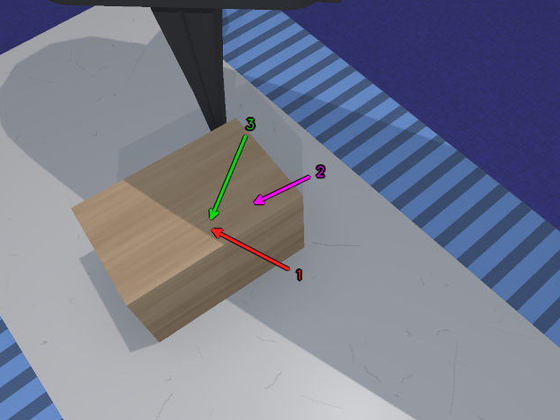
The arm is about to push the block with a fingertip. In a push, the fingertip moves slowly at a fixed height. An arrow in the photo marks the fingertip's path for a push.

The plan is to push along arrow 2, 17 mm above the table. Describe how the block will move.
It slides along with almost no turn.
